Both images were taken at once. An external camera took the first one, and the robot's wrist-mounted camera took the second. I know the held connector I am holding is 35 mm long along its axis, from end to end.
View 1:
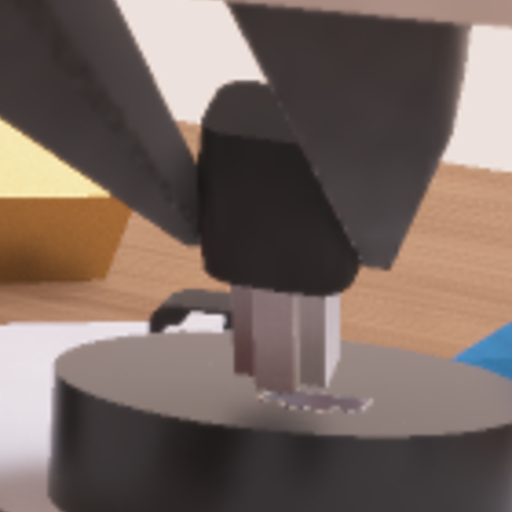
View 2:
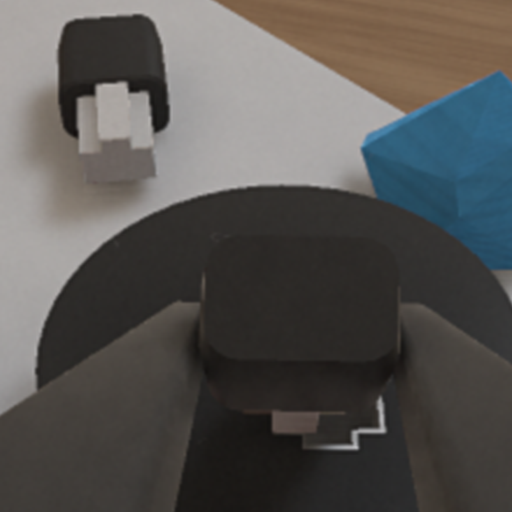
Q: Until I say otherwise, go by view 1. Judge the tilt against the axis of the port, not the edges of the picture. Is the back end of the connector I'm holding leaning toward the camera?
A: Yes.
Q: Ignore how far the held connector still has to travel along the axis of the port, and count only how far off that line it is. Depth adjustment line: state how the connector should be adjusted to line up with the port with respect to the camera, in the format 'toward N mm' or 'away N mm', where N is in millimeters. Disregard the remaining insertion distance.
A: toward 1.1 mm
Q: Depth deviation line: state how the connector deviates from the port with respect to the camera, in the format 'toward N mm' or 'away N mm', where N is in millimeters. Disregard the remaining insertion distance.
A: away 1.1 mm
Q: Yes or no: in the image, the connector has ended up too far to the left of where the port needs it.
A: Yes
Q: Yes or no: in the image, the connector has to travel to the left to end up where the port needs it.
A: No
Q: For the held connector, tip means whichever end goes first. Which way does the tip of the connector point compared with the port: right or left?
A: Right
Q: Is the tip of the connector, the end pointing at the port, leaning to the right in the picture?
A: Yes
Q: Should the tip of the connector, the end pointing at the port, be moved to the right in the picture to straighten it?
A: No
